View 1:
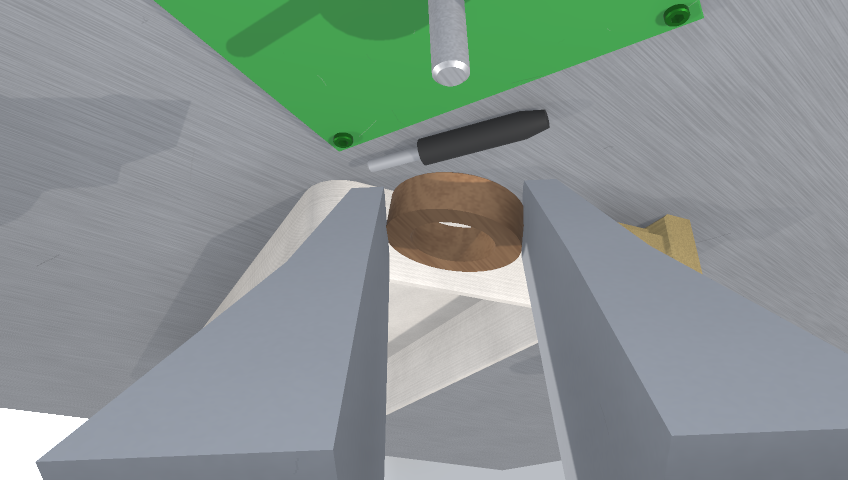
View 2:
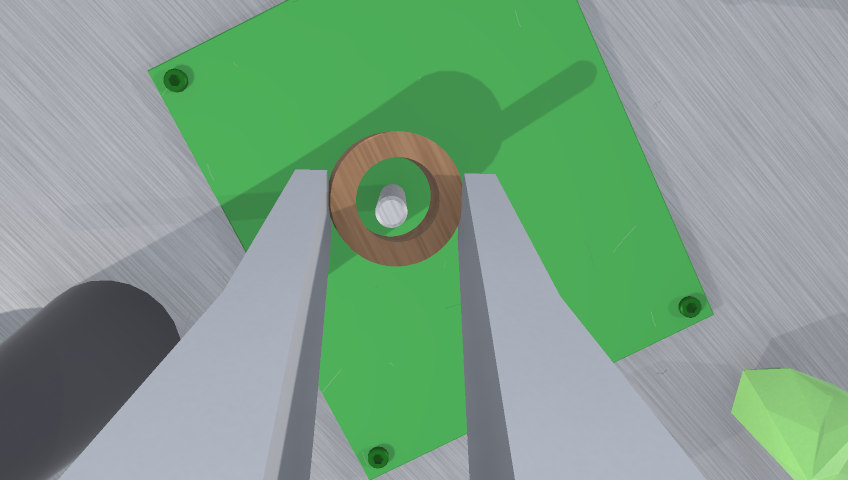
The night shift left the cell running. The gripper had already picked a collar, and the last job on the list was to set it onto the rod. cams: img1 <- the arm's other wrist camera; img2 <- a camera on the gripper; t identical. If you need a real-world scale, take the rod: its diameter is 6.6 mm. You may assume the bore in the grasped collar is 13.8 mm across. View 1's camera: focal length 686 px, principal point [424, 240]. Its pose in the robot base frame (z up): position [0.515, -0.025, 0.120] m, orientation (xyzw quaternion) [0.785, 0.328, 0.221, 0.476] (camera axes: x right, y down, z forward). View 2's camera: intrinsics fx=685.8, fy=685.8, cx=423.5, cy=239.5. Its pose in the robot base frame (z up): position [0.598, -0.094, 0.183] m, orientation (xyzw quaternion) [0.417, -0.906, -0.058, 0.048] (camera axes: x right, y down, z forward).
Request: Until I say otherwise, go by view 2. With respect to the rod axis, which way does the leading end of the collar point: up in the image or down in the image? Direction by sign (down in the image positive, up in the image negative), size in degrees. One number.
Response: 0

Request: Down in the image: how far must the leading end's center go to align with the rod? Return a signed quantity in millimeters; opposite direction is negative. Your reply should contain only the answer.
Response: 5.1

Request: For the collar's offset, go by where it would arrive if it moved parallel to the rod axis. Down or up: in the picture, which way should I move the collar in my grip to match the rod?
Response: down

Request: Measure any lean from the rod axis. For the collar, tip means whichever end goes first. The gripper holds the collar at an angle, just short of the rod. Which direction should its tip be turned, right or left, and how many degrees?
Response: Right, 10 degrees

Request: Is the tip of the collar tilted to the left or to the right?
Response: The tip is tilted to the left.
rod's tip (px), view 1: [451, 76]
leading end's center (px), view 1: [457, 207]
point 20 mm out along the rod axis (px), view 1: [457, 175]
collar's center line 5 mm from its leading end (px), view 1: [453, 234]
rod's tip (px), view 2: [391, 212]
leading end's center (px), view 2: [391, 196]
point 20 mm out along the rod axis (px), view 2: [390, 224]
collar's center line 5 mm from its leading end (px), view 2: [396, 199]
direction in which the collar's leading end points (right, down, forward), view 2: [-0.22, -0.14, 0.97]
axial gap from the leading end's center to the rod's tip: 22.9 mm
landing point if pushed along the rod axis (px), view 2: [392, 187]
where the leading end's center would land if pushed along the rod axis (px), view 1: [450, 95]
